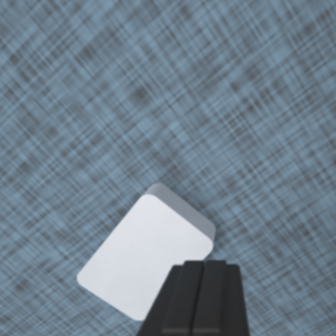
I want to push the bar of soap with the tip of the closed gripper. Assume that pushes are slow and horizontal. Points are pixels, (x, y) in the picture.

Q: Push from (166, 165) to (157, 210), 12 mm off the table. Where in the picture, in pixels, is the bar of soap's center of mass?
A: (148, 253)

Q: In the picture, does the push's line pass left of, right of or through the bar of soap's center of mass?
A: Through it

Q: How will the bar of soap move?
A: It slides along with almost no turn.
